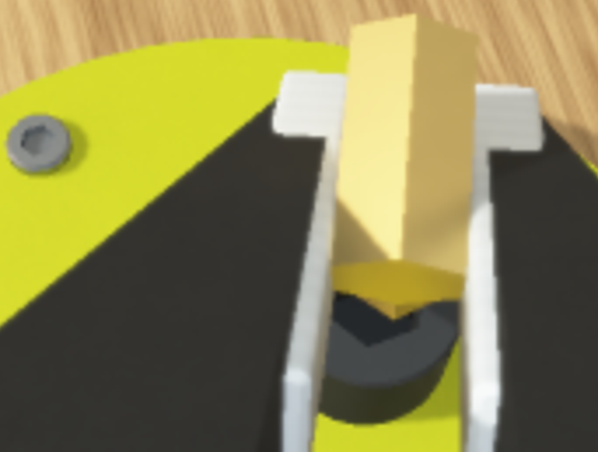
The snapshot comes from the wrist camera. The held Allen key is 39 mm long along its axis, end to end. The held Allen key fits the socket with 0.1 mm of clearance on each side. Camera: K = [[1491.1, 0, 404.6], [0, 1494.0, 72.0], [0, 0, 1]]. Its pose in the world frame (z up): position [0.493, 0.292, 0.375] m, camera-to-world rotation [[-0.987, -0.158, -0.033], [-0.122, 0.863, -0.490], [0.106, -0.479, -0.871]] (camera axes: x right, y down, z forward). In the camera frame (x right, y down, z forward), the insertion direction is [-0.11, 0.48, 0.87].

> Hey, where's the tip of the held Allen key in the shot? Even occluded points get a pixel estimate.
(397, 267)
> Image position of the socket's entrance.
(375, 294)
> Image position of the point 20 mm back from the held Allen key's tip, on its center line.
(403, 187)
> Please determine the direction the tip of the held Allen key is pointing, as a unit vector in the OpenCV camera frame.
[-0.03, 0.42, 0.91]
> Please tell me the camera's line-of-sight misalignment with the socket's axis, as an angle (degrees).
21
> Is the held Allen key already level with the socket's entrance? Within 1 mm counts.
no
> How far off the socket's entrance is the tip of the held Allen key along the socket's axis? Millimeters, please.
7.0 mm
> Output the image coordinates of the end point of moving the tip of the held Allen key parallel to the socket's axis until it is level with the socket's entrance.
(390, 294)
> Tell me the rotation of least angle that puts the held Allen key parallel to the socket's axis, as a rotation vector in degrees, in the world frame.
[4, -4, 0]
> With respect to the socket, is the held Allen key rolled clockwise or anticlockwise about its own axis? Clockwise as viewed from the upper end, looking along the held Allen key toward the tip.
anticlockwise
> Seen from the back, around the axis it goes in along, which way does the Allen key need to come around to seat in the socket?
Clockwise
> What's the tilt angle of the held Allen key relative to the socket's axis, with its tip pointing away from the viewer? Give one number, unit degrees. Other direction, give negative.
5
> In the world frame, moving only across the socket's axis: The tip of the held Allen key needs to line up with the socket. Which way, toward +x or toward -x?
+x
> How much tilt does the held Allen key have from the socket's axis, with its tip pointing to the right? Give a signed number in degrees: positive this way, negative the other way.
3
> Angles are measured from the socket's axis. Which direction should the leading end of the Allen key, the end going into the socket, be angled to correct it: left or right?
left
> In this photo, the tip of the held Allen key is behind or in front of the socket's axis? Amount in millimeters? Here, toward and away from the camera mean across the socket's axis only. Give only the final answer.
0.4 mm behind
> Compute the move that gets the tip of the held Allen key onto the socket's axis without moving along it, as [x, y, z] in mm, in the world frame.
[1.4, 0.2, 0.0]
